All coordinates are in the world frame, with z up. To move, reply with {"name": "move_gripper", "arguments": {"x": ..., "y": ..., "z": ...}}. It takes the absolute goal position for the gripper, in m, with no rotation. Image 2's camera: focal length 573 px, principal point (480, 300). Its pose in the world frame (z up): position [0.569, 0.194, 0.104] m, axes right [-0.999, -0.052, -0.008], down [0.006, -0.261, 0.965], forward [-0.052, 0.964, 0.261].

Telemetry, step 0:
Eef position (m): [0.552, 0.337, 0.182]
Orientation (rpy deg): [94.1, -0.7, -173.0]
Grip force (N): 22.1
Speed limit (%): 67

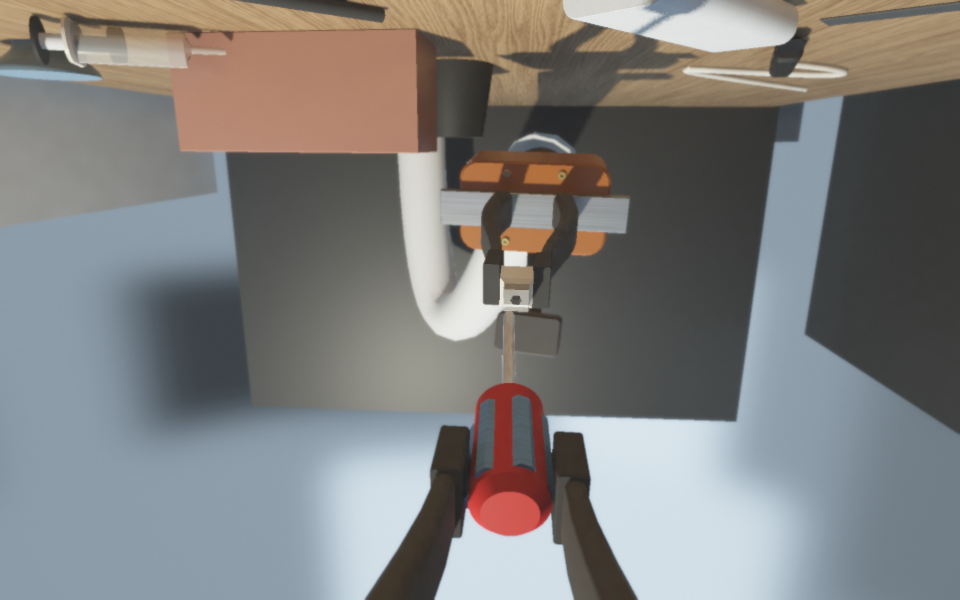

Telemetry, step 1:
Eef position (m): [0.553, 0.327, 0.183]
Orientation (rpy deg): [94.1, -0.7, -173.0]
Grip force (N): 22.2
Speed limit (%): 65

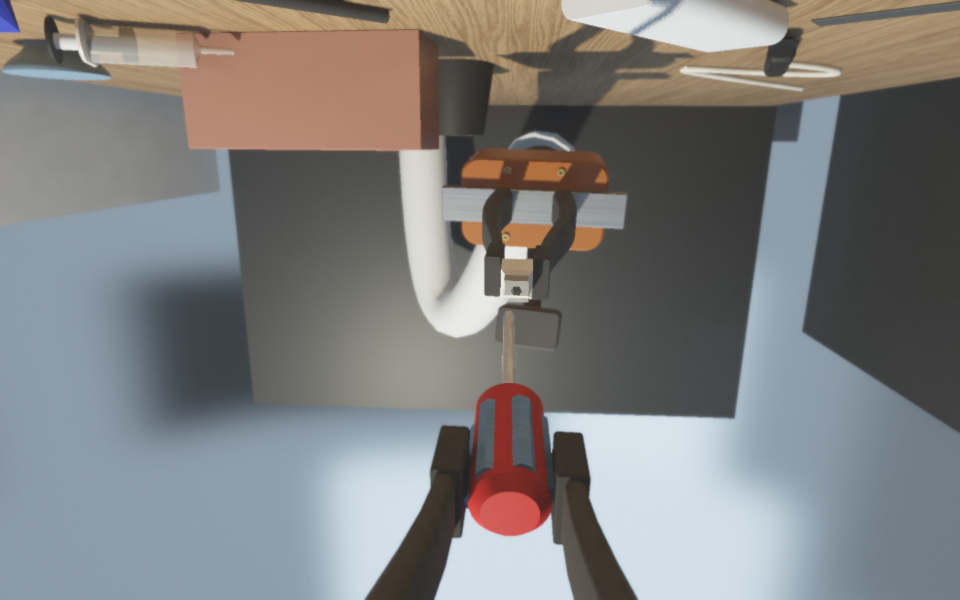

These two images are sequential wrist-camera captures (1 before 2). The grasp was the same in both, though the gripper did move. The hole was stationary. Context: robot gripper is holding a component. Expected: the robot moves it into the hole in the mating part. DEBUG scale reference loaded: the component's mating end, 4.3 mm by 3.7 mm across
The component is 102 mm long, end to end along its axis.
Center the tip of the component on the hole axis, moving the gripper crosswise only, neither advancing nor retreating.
{"name": "move_gripper", "arguments": {"x": 0.550, "y": 0.326, "z": 0.182}}
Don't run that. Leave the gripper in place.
{"name": "move_gripper", "arguments": {"x": 0.553, "y": 0.327, "z": 0.183}}
